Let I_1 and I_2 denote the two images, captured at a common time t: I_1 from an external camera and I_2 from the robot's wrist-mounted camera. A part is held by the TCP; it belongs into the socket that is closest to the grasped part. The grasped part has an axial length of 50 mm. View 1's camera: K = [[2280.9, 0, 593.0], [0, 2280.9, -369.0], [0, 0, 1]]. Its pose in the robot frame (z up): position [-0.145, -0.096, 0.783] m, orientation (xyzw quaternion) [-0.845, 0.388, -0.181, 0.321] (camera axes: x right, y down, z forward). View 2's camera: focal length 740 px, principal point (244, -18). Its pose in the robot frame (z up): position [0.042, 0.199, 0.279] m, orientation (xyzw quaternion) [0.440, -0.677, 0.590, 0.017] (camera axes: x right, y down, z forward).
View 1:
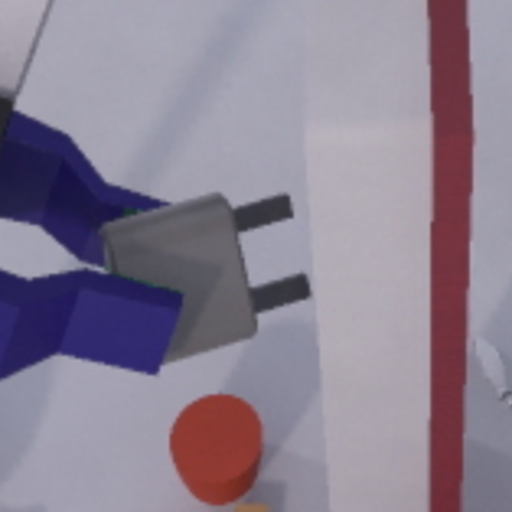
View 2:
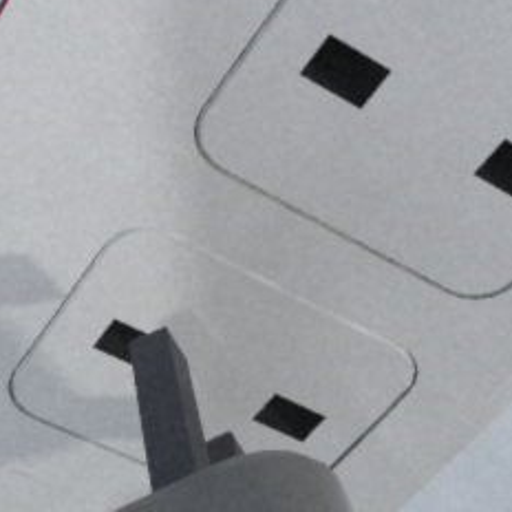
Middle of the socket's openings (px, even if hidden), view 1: (321, 260)
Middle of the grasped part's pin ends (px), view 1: (299, 244)
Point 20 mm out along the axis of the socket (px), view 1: (246, 264)
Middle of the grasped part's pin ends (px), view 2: (192, 401)
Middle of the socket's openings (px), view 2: (212, 383)
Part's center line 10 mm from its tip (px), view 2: (213, 497)
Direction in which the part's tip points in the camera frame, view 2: [-0.27, -0.47, 0.84]
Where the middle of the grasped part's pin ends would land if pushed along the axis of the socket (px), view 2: (195, 357)
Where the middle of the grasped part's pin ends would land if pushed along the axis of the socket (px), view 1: (320, 243)

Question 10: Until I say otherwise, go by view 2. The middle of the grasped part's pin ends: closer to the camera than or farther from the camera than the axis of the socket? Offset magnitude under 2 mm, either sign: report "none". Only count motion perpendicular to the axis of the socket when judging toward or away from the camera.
Closer

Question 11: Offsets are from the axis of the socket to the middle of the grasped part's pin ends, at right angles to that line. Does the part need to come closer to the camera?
No.

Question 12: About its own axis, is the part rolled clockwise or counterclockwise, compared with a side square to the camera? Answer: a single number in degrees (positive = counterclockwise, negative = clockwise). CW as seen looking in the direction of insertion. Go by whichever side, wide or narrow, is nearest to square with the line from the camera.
+12

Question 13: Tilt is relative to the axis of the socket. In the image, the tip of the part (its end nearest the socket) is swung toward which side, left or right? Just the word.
left

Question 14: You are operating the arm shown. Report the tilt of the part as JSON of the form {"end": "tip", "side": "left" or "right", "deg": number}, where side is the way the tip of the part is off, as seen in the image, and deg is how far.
{"end": "tip", "side": "left", "deg": 15}

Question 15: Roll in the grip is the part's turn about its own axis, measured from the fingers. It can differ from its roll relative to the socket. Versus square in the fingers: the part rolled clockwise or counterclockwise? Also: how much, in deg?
Counterclockwise, 18°

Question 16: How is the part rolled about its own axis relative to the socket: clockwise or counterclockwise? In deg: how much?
Clockwise, 39°

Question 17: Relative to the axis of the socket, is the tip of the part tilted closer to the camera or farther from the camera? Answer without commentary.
Closer

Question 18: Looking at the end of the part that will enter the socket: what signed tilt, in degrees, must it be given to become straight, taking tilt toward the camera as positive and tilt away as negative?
-7°

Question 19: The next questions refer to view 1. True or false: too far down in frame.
False

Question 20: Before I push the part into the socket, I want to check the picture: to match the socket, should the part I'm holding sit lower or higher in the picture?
lower
